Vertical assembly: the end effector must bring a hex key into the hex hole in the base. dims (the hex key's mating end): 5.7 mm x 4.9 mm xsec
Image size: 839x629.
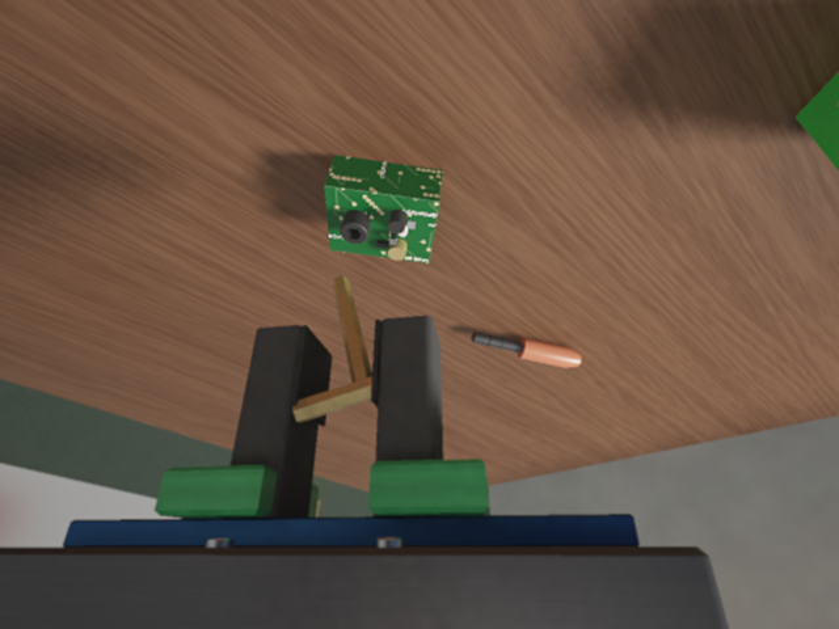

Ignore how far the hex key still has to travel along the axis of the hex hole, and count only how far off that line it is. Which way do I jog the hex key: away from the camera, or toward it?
away
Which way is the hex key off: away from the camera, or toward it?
toward
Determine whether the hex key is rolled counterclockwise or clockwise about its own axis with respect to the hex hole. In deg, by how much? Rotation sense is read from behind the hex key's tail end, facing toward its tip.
Unclear from this view: probably between 6 deg counterclockwise and 35 deg counterclockwise. I'd look again from closer, or from another side.
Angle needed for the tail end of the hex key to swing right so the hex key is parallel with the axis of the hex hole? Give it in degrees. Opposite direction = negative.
-14
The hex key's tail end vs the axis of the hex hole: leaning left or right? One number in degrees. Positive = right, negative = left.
14
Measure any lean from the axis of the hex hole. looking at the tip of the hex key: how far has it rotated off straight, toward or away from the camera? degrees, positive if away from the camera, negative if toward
+21°
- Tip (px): [340, 282]
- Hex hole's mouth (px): [353, 234]
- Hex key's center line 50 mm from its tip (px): [364, 388]
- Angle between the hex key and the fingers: 28 deg
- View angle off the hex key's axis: 33 deg
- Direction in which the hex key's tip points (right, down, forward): [-0.26, -0.60, 0.76]
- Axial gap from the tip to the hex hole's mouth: 25.1 mm
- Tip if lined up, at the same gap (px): [340, 284]
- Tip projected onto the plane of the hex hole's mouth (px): [353, 231]
